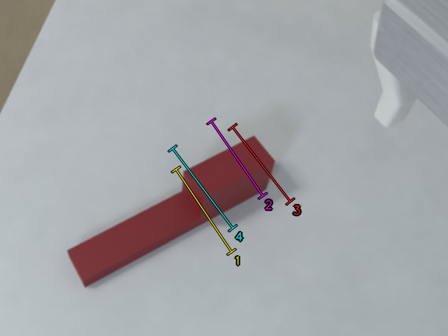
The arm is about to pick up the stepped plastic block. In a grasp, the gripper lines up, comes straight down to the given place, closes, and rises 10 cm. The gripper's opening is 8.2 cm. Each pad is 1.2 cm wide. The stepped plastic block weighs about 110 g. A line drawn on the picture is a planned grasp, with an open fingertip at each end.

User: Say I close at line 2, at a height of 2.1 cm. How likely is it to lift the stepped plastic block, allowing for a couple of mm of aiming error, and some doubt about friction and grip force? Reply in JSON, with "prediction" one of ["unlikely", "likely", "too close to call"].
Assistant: {"prediction": "likely"}
